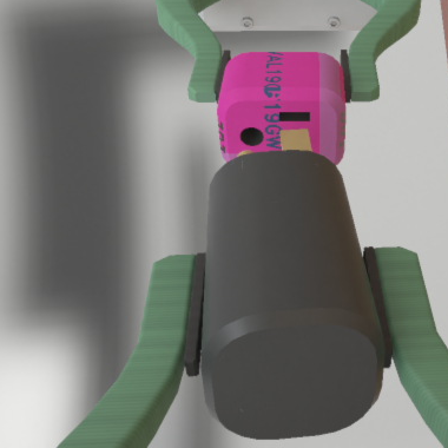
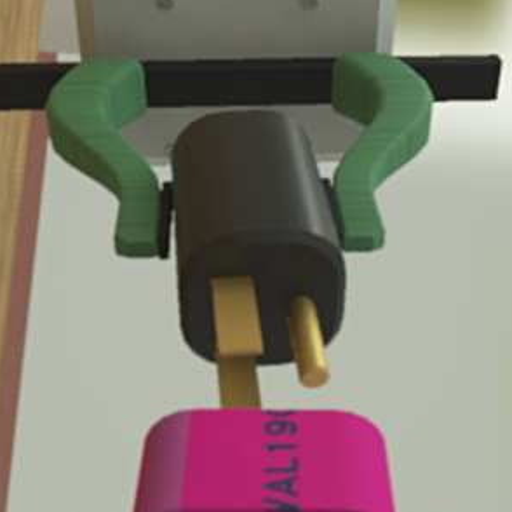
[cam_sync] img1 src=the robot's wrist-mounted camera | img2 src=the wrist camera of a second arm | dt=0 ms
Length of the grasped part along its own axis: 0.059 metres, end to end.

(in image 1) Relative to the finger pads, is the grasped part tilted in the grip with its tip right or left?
left
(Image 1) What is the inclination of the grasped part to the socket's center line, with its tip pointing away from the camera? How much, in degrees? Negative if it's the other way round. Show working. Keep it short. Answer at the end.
Tip at [272, 155]
50 mm back along its center line: [290, 333]
If it were straight, that would be at [256, 350]
The difference has a component of 16.0 px toward the camera
At about 3.69 px/mm, that's 16.0 / 3.69 = 4.3 mm
Its back end leans asin(4.3 / 50) = 5° that way, so its tip points away from the camera
Answer: 5
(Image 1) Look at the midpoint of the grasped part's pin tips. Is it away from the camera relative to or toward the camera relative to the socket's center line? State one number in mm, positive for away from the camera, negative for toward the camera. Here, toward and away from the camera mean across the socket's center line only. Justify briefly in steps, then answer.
Image 1: tip at [272, 155], socket at [274, 136]
Image 2: tip at [275, 382], socket at [277, 470]
Let g be the gap along the axis, d the offset away from image 1's camera, and s the offset to the right in image 1
s ≈ -0.3 mm
In image 1 it looks 4.4 mm out along the axis: 0.62 g + 0.78 d = 4.4
In image 2 it looks 12.9 mm out along the axis: 0.71 g - 0.7 d - 0.06 s = 12.9
Solving: g = 13.3 mm, d = -4.9 mm
Answer: -4.9
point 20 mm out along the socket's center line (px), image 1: [270, 191]
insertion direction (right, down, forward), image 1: [0.02, -0.55, 0.83]
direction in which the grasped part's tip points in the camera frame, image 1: [-0.09, -0.48, 0.87]
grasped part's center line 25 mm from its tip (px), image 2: [258, 279]
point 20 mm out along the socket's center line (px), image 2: [276, 378]
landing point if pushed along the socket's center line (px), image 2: [275, 445]
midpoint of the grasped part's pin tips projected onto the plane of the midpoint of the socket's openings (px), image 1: [275, 121]
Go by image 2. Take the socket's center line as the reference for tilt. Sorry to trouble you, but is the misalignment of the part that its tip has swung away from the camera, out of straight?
Yes
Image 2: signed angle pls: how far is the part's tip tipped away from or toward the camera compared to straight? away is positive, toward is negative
+5°
